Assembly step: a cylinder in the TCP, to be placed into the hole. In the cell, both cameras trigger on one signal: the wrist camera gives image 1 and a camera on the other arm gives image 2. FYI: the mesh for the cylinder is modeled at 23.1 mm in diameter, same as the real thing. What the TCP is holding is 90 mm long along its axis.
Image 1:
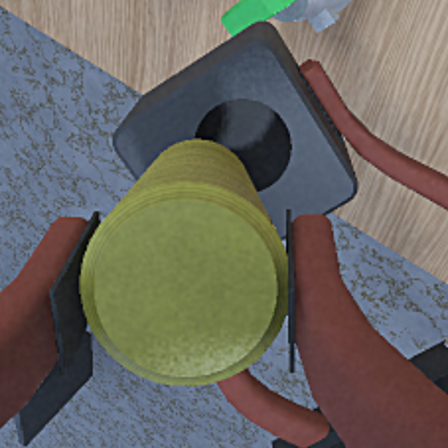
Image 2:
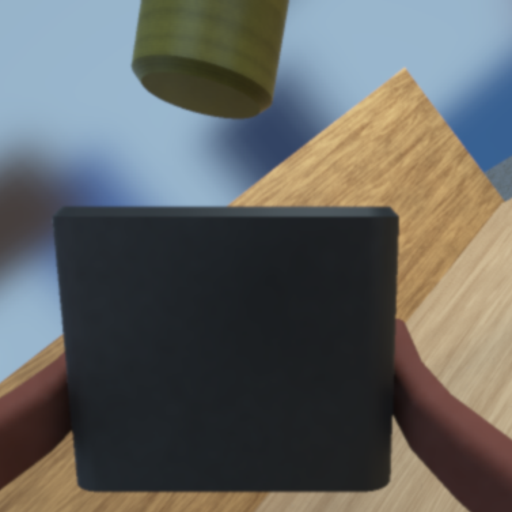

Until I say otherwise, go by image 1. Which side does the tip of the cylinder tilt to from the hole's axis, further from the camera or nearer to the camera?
further
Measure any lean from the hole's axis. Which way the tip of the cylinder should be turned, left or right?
It should be turned to the right.
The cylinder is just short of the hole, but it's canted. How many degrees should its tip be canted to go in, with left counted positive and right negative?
-2°
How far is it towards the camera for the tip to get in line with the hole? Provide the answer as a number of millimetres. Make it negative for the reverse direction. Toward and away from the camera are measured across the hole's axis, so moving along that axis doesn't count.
+7.1
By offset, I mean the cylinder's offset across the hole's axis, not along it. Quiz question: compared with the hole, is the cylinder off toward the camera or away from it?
Away from it
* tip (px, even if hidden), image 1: (198, 191)
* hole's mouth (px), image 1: (242, 147)
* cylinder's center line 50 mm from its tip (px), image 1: (193, 228)
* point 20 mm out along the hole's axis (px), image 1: (239, 172)
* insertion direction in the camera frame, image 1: [0.00, -0.38, 0.93]
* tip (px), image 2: (201, 97)
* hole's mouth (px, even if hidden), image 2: (267, 208)
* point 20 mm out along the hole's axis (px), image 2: (265, 83)
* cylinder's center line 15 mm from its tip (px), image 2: (216, 4)
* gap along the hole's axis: 17.8 mm
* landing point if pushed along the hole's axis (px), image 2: (206, 208)
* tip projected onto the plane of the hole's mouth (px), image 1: (204, 168)
